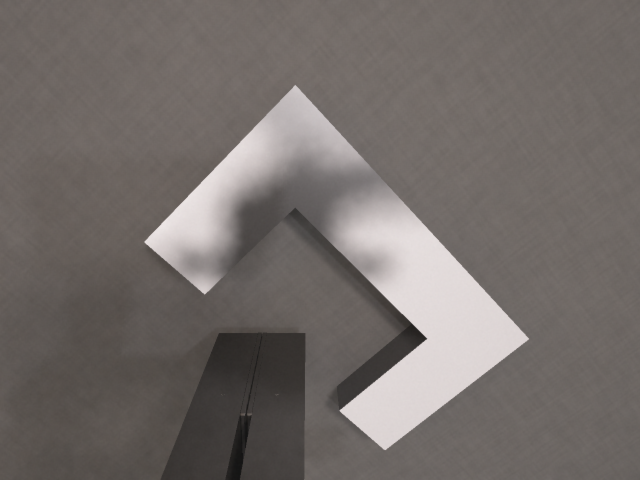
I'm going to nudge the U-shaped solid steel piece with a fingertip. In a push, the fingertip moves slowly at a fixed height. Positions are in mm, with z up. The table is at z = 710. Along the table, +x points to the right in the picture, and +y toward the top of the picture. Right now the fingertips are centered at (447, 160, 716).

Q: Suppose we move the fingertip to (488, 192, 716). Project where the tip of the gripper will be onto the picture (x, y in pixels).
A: (425, 250)

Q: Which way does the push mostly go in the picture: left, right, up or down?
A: right

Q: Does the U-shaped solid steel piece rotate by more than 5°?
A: Yes.
